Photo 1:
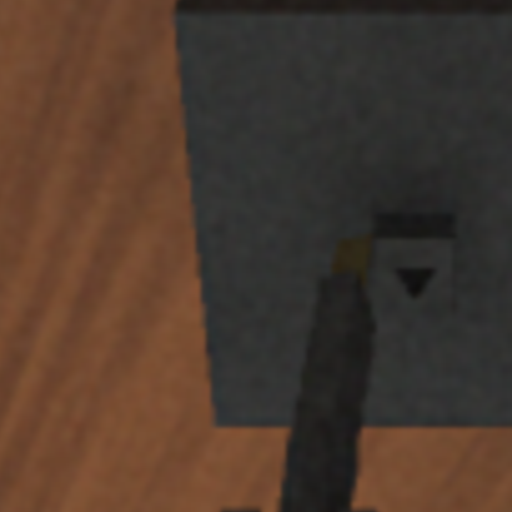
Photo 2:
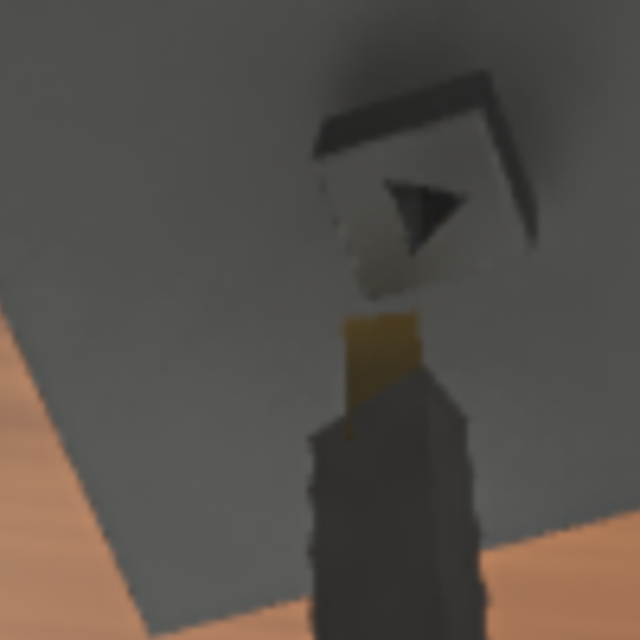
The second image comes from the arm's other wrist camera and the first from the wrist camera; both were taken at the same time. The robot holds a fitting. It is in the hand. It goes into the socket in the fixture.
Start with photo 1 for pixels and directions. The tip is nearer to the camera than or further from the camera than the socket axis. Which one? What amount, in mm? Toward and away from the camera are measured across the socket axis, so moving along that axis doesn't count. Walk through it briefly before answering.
Photo 1: tip at (358, 245), socket at (414, 280)
Photo 2: tip at (382, 332), socket at (422, 210)
Let g be the gap along the axis, d the offset away from photo 1's camera, and s the offset to the right in photo 1
s ≈ -7.0 mm
In photo 1 it looks -4.4 mm out along the axis: 0.49 g + 0.87 d + 0.03 s = -4.4
In photo 2 it looks 7.9 mm out along the axis: 0.41 g - 0.44 d - 0.8 s = 7.9
Solving: g = 0.3 mm, d = -5.0 mm
Answer: nearer, 5.0 mm

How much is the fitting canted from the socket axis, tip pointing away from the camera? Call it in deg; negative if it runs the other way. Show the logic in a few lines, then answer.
Tip at (358, 245)
30 mm back along its center line: (332, 402)
If it were straight, that would be at (352, 380)
The difference has a component of 23.4 px further from the camera
At about 7.73 px/mm, that's 23.4 / 7.73 = 3.0 mm
Its tail end leans asin(3.0 / 30) = 6° that way, so its tip points nearer to the camera
Answer: -6

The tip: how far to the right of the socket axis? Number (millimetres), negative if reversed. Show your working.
Tip at (358, 245), socket at (414, 280)
Gap along the axis ≈ 0.3 mm
Pushed straight in, it lands at (358, 244)
Its miss has a component of 56.6 px to the left
Scale that way ≈ 8.11 px/mm
Offset = 56.6 / 8.11 = 7.0 mm
Answer: -7.0

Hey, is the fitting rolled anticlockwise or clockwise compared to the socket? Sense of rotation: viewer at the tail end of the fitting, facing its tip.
anticlockwise

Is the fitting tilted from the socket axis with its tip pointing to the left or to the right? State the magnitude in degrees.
right, 4°

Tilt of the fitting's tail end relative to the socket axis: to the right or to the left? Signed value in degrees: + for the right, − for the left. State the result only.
-4
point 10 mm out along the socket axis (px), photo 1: (415, 322)
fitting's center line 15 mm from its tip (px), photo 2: (390, 459)
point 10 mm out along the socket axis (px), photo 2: (408, 280)
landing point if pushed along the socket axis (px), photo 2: (383, 330)
